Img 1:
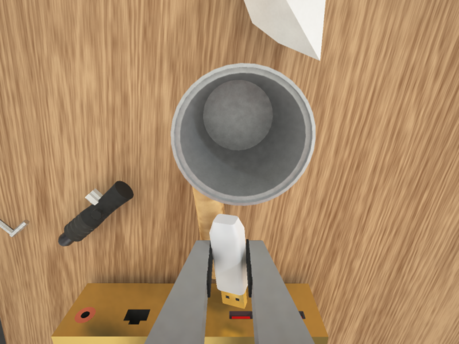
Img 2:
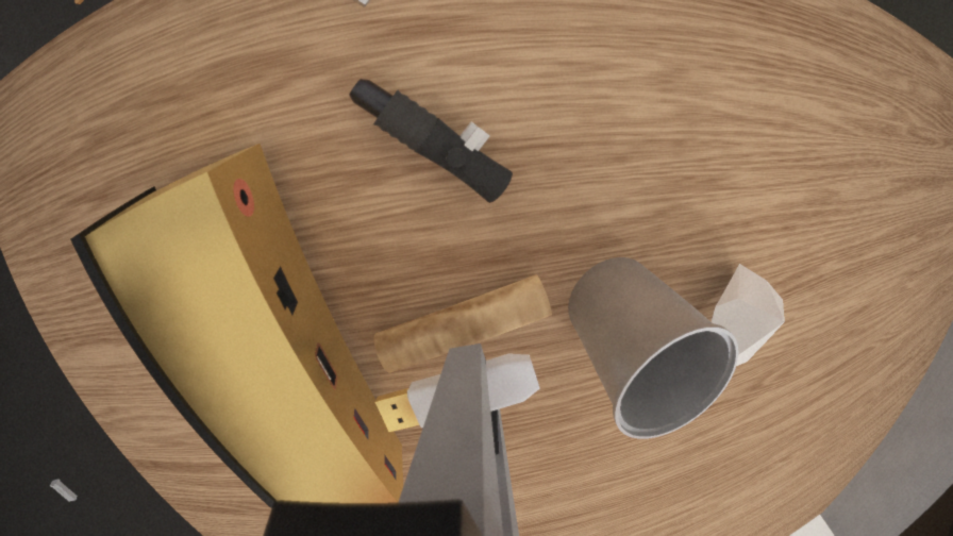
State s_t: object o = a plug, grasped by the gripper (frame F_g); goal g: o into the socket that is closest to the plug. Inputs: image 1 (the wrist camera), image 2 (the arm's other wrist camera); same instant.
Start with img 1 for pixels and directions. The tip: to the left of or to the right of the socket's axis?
left
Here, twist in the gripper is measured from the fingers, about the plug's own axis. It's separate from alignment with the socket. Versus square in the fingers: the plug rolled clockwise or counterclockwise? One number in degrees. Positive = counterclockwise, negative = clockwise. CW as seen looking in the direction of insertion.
-21
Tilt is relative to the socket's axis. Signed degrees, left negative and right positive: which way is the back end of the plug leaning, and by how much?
-5°
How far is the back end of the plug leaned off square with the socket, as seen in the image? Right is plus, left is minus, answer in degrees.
-5°
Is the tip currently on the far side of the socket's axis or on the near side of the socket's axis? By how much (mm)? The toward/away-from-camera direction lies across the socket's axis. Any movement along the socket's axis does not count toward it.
1 mm to the near side
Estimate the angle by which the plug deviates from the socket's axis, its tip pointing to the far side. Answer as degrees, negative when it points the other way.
+4
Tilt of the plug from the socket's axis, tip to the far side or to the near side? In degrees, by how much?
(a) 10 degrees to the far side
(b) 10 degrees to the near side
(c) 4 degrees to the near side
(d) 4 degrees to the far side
d
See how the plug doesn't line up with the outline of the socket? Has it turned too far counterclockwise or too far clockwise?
clockwise
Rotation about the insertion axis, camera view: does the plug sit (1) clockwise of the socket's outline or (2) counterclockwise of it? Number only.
1
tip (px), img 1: [234, 302]
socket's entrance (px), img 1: [240, 314]
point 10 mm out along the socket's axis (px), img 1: [241, 300]
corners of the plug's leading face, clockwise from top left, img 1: [225, 296], [247, 301], [244, 309], [222, 303]
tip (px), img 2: [383, 414]
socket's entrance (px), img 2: [361, 424]
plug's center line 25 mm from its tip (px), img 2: [454, 395]
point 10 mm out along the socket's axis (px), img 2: [388, 418]
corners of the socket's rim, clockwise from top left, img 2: [354, 407], [368, 429], [368, 440], [353, 418]
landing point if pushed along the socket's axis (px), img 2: [357, 419]
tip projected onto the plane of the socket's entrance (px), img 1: [234, 316]
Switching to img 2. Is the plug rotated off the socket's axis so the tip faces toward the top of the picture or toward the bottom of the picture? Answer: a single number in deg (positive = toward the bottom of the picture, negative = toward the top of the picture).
+1
